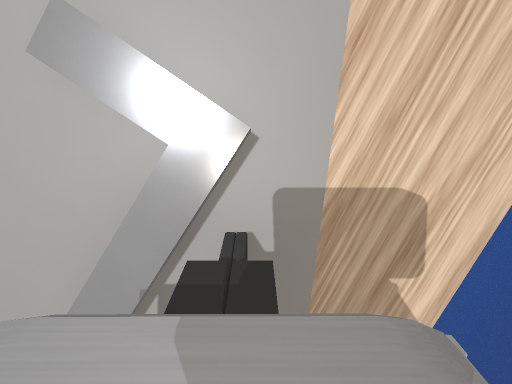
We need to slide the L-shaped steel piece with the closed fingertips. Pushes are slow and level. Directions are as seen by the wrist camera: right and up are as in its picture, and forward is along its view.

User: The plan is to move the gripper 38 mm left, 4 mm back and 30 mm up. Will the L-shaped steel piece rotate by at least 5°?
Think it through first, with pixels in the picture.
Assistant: The push goes from (236, 245) to (162, 189).
In the picture, it goes mostly left.
The center of mass is at (144, 179).
The push's line passes through the center of mass.
Pushing left, through the center of mass, slides it with almost no turn.
Answer: No.

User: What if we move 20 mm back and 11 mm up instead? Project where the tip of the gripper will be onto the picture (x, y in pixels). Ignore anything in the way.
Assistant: (232, 232)
